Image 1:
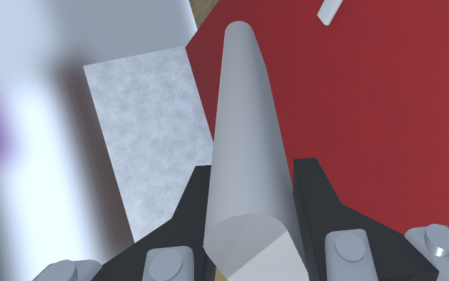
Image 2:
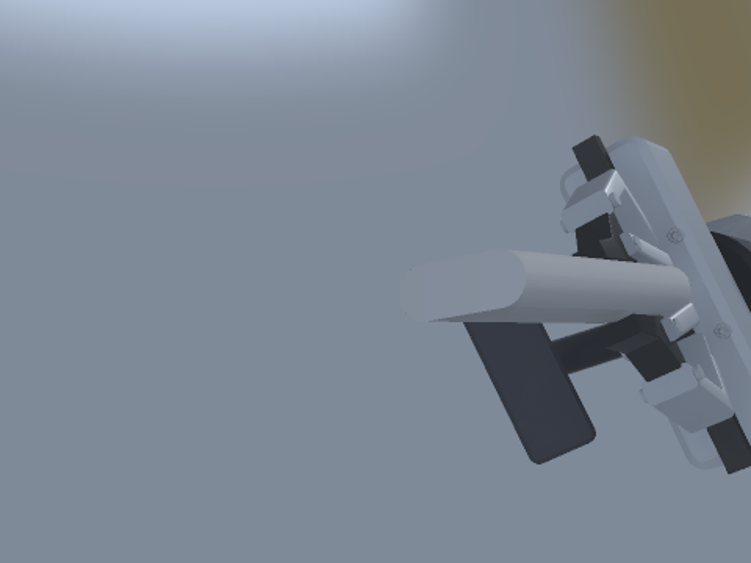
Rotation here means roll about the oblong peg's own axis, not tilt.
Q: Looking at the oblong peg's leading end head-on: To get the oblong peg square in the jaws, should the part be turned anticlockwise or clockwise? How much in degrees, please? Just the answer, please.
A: 17 deg anticlockwise
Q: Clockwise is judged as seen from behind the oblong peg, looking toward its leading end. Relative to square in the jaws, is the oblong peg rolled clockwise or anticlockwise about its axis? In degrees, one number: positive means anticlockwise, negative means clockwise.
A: 17
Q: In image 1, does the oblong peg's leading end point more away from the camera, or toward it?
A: Away
